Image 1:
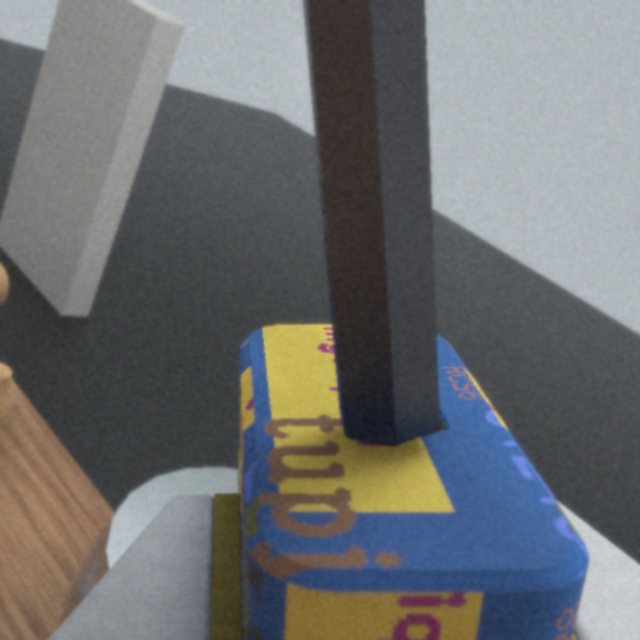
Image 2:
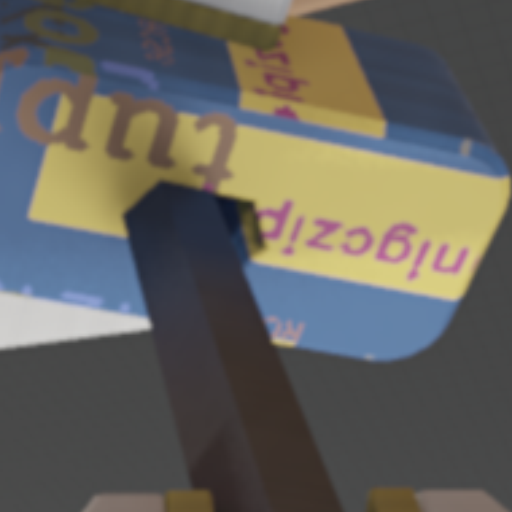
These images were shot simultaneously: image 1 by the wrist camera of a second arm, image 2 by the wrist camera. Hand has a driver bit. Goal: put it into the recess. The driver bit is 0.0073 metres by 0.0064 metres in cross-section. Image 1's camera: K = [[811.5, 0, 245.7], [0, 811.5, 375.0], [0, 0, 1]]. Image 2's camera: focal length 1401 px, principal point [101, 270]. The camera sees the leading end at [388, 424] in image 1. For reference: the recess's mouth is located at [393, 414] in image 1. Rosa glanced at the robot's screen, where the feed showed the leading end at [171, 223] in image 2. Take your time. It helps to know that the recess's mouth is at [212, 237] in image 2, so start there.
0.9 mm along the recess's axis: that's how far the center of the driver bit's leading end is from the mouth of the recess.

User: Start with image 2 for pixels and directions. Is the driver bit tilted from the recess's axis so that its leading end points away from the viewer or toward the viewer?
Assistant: away

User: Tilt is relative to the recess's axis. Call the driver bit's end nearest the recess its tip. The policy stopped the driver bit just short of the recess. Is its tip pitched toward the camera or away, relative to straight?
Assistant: Its tip is pitched away from the camera.

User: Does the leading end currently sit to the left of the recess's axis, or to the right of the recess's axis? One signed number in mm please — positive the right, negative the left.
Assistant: -2.6

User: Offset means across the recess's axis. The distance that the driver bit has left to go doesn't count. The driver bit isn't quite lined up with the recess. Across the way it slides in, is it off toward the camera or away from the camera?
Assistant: toward

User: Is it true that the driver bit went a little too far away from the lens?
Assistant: No

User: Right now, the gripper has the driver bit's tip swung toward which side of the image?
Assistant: Left
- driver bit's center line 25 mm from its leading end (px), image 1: [363, 36]
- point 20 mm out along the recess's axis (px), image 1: [420, 132]
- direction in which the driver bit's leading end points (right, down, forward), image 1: [0.13, 0.91, 0.40]
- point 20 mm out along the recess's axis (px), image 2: [253, 425]
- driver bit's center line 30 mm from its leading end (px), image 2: [255, 475]
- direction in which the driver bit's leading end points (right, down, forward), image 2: [-0.09, -0.45, 0.89]
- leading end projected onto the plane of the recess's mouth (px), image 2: [170, 216]
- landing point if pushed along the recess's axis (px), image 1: [387, 435]
